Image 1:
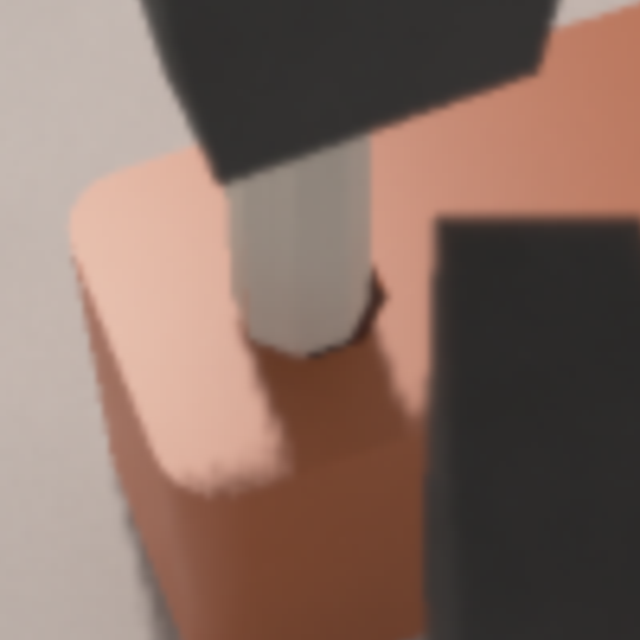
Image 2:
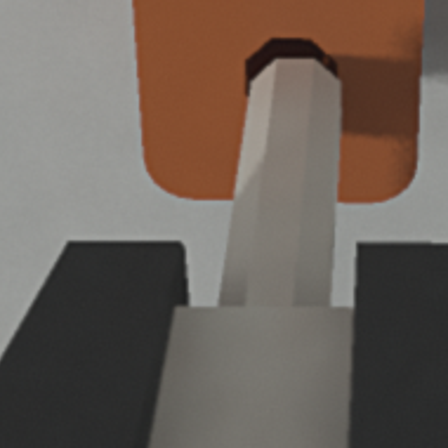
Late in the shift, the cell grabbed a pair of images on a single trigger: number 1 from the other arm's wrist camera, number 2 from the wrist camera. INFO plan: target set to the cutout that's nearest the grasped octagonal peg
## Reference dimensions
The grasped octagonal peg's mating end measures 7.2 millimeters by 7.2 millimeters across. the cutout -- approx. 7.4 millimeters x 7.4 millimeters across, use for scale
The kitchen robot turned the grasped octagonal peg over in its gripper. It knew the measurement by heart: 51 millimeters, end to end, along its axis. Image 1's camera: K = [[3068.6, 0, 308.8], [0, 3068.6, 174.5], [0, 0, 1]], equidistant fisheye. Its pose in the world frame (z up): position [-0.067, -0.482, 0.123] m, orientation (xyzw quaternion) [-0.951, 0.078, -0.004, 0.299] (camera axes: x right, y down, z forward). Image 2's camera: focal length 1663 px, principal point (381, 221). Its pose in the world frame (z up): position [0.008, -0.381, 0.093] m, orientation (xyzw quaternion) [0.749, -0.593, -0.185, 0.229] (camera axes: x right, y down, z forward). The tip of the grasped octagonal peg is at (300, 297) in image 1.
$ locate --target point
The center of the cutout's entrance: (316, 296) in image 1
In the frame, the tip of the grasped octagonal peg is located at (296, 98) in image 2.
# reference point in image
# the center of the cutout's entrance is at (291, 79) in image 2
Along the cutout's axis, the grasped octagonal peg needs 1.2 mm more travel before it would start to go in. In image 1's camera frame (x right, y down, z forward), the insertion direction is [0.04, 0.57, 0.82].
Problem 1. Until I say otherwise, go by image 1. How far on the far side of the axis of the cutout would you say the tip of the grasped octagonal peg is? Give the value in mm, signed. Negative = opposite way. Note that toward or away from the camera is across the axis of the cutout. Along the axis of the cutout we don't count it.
-0.8
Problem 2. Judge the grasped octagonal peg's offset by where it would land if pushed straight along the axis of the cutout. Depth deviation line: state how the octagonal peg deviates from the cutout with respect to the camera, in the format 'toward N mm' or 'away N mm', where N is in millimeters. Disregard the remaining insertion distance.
toward 0.8 mm
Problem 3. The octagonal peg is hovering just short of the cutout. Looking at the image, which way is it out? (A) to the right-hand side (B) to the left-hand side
B
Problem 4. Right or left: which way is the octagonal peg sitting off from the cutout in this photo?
left
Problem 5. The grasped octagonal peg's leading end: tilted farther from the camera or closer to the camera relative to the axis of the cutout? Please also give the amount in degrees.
0°
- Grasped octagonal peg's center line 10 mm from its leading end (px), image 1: (297, 196)
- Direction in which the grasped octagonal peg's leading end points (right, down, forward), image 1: [0.01, 0.58, 0.82]
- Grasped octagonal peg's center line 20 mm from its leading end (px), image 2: (282, 234)
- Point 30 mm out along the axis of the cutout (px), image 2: (268, 303)
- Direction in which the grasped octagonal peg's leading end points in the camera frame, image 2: [0.01, -0.54, 0.84]
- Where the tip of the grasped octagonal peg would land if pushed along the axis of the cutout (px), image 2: (297, 91)
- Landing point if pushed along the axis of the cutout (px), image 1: (301, 308)
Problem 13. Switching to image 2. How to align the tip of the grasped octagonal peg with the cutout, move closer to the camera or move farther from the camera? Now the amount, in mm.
1.0 mm closer
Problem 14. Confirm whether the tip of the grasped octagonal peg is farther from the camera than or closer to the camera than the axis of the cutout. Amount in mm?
1.0 mm farther
